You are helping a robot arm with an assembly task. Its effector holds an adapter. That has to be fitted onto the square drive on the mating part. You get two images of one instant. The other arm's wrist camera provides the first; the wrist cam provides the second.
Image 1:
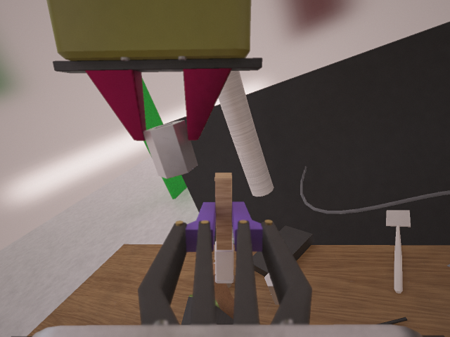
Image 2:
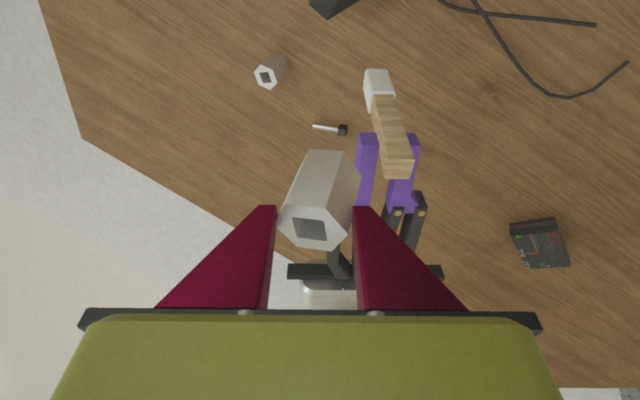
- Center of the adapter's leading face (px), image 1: (178, 170)
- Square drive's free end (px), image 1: (223, 175)
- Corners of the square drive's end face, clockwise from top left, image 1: (215, 172), (231, 172), (232, 177), (214, 178)
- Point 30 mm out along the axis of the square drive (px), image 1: (223, 135)
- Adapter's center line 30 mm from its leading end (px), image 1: (165, 132)
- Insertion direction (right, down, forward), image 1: [0.01, 0.95, 0.32]
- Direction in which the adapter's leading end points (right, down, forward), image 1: [0.25, 0.91, 0.32]
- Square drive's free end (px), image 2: (399, 169)
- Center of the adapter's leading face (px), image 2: (329, 172)
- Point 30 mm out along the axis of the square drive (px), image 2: (412, 216)
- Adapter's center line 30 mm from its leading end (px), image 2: (312, 220)
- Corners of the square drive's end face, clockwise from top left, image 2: (388, 158), (415, 159), (409, 179), (384, 178)
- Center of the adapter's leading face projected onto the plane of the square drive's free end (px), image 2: (329, 167)
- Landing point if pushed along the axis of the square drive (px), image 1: (178, 175)
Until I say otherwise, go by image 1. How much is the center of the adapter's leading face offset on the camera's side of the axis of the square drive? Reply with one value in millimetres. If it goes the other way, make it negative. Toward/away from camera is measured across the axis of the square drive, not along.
-4.0
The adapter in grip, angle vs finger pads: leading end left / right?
Right
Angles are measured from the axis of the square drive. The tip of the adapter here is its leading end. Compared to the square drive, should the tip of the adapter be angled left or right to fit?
Left.
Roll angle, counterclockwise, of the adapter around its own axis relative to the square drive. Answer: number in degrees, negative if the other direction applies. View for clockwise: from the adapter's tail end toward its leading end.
+7
